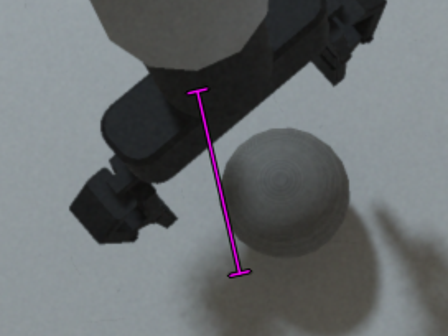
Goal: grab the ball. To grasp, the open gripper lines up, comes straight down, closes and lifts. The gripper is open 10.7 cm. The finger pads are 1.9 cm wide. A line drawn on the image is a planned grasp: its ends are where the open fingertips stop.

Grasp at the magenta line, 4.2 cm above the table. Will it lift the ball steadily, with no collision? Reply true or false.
false
